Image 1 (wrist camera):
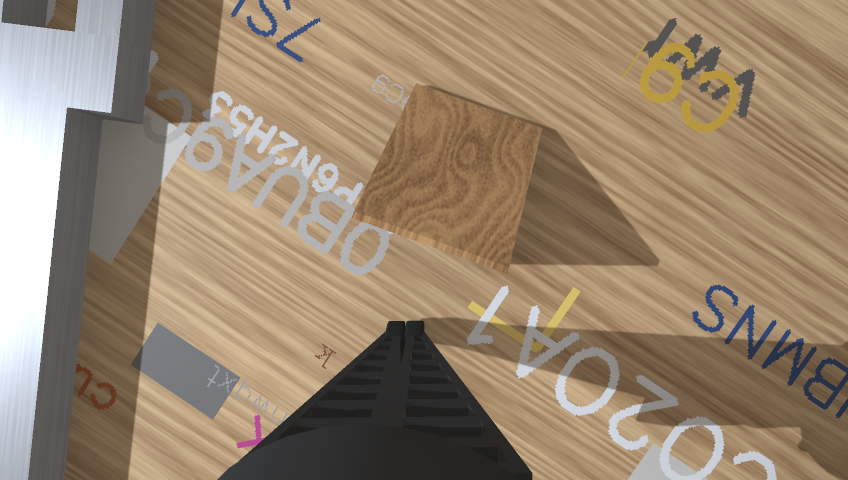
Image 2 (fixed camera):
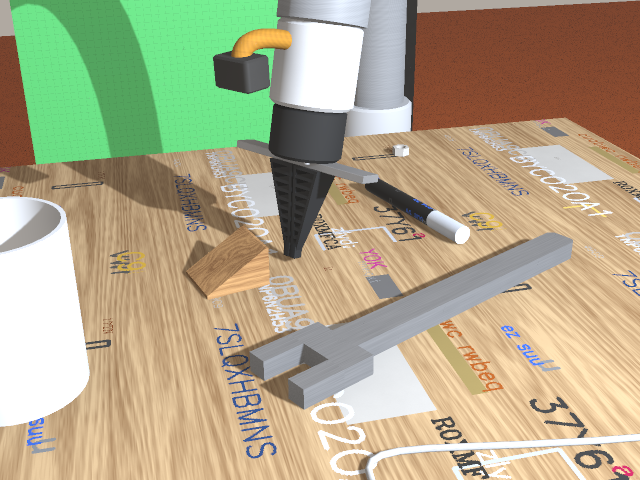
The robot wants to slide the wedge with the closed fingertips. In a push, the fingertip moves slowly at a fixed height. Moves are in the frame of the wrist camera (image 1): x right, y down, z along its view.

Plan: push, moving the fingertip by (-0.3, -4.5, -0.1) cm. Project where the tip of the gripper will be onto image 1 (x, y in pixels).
(396, 202)

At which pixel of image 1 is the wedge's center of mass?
(448, 191)

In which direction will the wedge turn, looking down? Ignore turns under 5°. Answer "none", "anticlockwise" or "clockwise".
clockwise

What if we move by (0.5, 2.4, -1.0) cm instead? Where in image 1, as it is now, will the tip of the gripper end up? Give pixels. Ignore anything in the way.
(419, 413)
